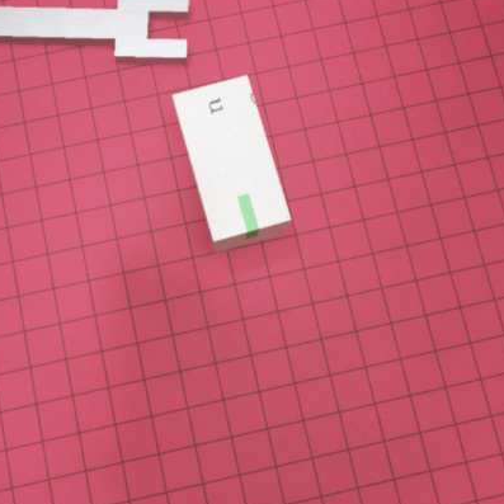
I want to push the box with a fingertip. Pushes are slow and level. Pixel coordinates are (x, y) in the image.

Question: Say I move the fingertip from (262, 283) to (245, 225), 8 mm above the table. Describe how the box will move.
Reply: It slides along with almost no turn.
